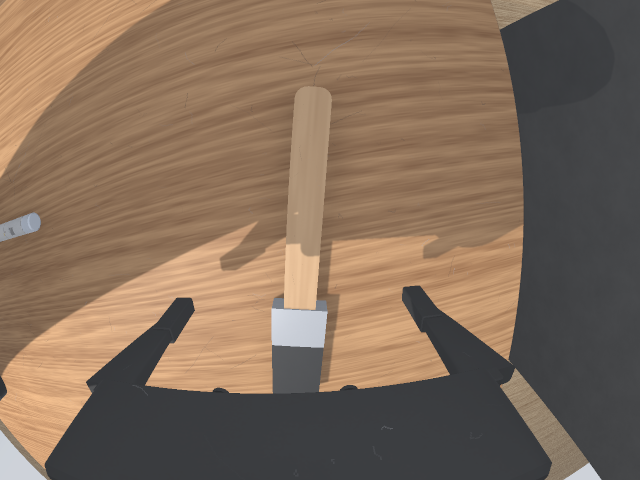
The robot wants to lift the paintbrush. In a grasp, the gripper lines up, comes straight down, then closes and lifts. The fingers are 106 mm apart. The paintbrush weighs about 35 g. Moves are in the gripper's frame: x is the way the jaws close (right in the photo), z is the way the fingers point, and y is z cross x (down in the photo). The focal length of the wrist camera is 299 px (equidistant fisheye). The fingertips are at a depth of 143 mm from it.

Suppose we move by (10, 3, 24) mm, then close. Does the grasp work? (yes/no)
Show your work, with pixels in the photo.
Open fingertips: (224, 288) and (405, 277)
Their height above the table: 6 mm
Way in: clear.
The fingers overlap it by 6 mm from their tips.
Width at the pads: 18 mm
Once gripped, the pads press on it about 5° from head-on.
Weight: about 35 g
Center of mass: (300, 287), 1 mm horizontally from the middle of where it's gripped
The pads can hold that.
Answer: yes

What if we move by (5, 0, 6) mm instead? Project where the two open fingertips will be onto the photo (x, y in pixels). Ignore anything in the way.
(205, 299) and (407, 288)
